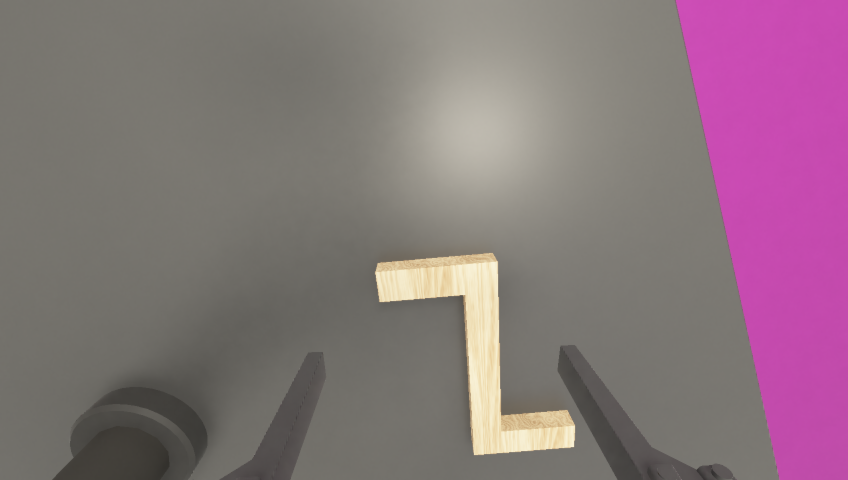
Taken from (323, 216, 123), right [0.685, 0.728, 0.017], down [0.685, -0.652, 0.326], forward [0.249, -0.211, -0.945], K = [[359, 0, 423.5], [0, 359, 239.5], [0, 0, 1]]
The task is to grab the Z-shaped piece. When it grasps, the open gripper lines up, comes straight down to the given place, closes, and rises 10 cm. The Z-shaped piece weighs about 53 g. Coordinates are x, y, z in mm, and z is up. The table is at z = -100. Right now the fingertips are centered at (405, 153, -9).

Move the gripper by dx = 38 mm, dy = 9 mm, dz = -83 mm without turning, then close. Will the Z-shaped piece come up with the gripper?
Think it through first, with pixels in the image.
Open fingertips: (405, 310) and (556, 306)
Their height above the table: 8 mm
Way in: clear.
The fingers overlap it by 7 mm from their tips.
Width at the pads: 21 mm
Once gripped, the pads press on it head-on.
Weight: about 53 g
Center of mass: (482, 361), 43 mm horizontally from the middle of where it's gripped
The pads can hold that.
Answer: Yes.

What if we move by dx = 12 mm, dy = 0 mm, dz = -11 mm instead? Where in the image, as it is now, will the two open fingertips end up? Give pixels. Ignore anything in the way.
(349, 365) and (565, 359)

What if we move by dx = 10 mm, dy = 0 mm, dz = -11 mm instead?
(345, 361) and (562, 355)

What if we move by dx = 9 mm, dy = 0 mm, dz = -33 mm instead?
(352, 333) and (545, 328)

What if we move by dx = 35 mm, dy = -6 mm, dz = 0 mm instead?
(371, 417) and (591, 411)

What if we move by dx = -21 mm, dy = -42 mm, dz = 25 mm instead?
(195, 437) and (463, 429)

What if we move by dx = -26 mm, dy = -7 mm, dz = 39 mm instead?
(220, 408) and (540, 399)

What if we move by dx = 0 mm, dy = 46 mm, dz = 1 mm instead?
(399, 302) and (649, 295)

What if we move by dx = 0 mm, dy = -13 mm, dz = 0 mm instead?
(305, 381) and (535, 375)
